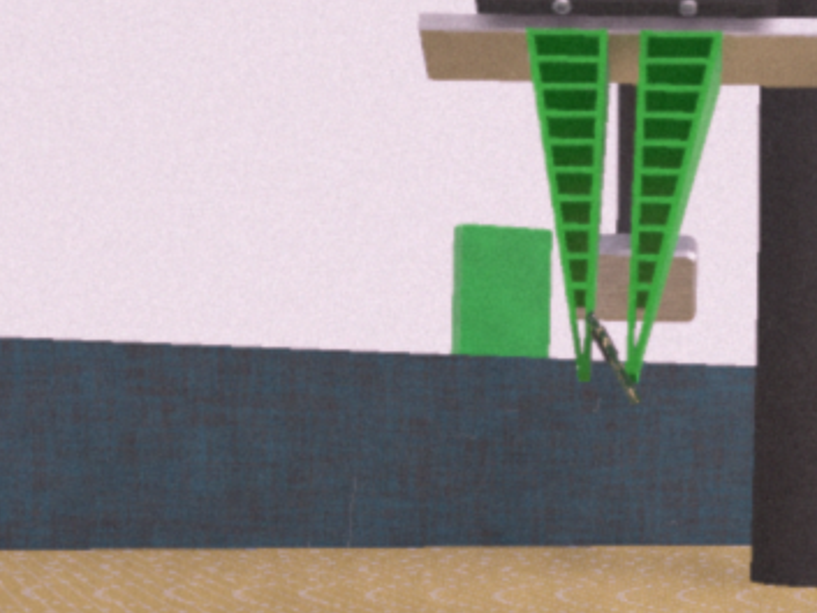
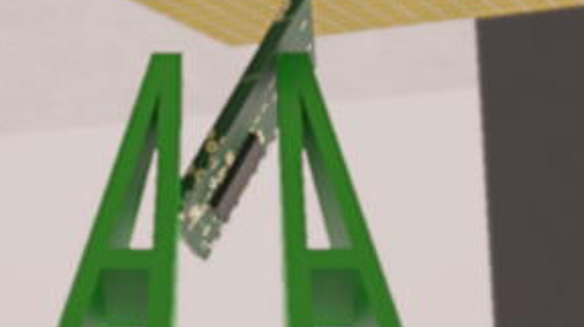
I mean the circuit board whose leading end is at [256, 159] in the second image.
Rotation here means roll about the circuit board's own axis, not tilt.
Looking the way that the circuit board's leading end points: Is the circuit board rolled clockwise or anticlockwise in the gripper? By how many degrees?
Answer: 30 deg clockwise
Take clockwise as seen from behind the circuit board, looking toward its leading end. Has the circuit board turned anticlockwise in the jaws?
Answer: no
